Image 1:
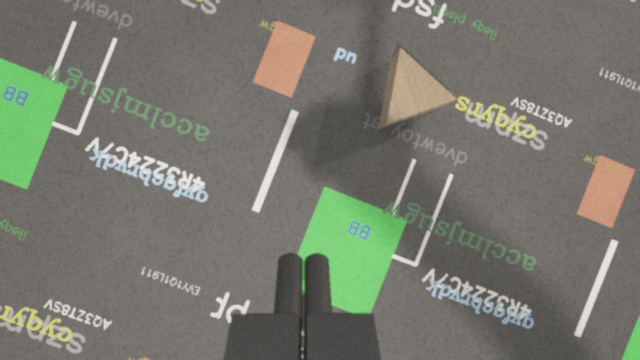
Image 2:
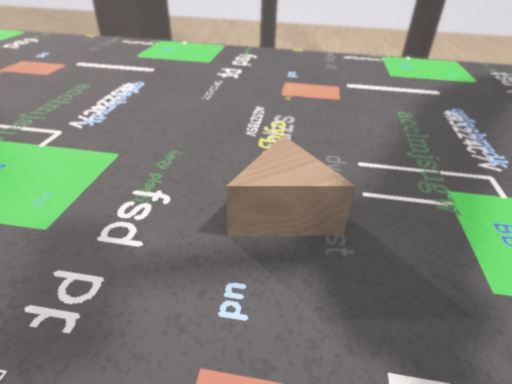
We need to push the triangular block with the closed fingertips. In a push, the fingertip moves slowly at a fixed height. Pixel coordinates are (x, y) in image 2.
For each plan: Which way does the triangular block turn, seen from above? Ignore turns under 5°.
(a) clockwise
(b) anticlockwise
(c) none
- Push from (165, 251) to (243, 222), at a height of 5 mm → c
